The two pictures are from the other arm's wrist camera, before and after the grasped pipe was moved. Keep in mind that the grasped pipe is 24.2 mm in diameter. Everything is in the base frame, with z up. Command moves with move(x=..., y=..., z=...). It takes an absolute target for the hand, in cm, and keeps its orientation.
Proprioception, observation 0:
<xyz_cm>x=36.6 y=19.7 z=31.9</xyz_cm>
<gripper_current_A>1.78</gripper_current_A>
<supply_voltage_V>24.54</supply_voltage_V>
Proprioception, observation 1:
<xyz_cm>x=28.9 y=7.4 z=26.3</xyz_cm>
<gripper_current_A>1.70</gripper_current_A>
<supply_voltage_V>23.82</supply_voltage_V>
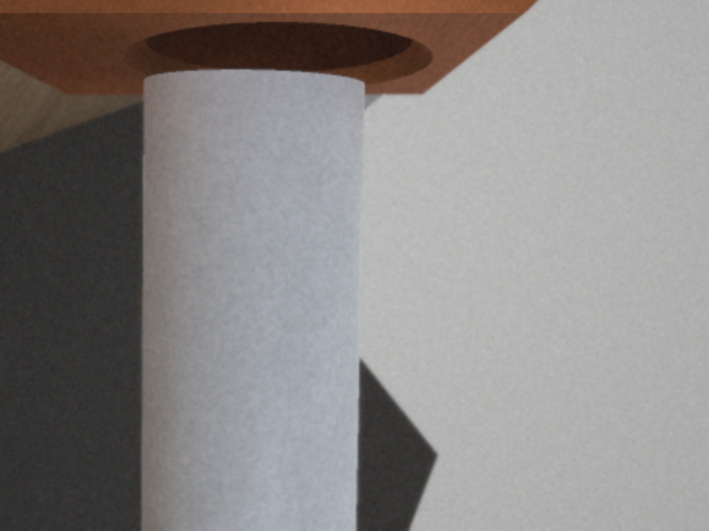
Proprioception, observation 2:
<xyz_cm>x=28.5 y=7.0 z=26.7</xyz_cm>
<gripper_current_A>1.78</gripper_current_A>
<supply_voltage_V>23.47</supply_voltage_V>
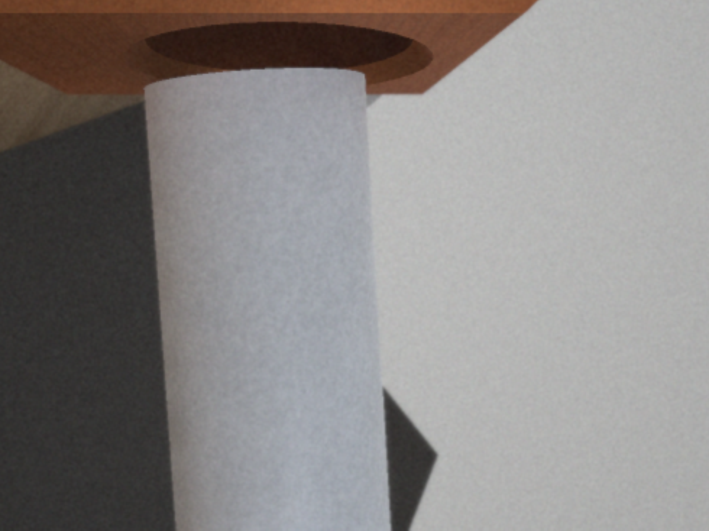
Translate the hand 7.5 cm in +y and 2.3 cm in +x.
move(x=30.8, y=14.5, z=26.7)

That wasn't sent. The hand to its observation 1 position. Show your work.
Now at x=28.5 y=7.0 z=26.7
Move by x=0.4 y=0.4 z=-0.4
x: 28.5 + 0.4 = 28.9
y: 7.0 + 0.4 = 7.4
z: 26.7 - 0.4 = 26.3
So: move(x=28.9, y=7.4, z=26.3)
